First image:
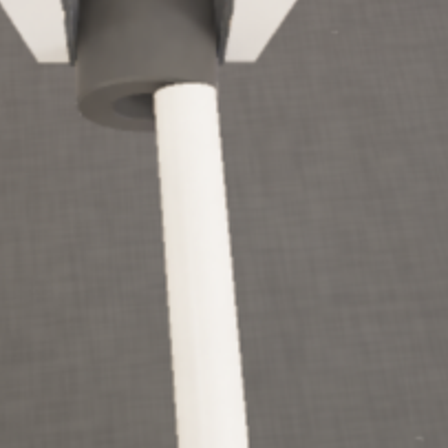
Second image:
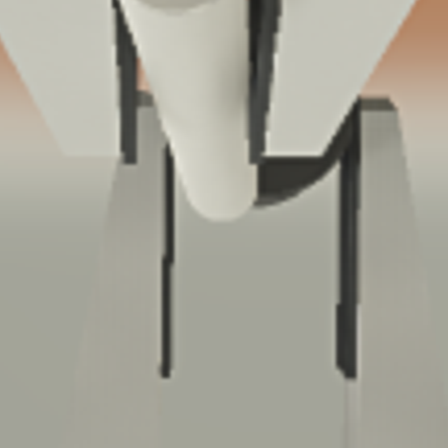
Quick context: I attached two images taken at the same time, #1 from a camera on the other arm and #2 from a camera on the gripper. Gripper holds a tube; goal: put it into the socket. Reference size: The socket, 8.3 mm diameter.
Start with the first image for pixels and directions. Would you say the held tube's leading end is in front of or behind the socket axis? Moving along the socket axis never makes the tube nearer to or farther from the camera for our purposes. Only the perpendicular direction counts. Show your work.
Tip at [184, 93], socket at [147, 107]
Gap along the axis ≈ 1.3 mm
Pushed straight in, it lands at [184, 82]
Its miss has a component of 24.6 px toward the viewer
Scale that way ≈ 3.42 px/mm
Offset = 24.6 / 3.42 = 7.2 mm
So: in front
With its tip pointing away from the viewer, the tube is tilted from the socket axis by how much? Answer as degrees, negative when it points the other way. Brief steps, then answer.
If it were straight, the tube would be seen about 67° from end-on
It's seen about 73° from end-on
Its rear end leans 73 - 67 = 6° away from the viewer, so its tip points toward the viewer
So: -6
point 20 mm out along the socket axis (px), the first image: [148, 282]
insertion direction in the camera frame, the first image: [-0.01, -0.89, 0.45]
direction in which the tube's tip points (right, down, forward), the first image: [-0.07, -0.93, 0.35]
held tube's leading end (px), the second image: [221, 185]
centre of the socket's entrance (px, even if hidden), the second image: [266, 107]
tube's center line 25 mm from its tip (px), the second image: [212, 137]
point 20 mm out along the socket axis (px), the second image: [278, 85]
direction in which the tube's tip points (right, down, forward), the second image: [0.00, 0.18, 0.98]
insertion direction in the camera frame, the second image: [-0.05, 0.08, 0.99]
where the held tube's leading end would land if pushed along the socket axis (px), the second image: [221, 186]
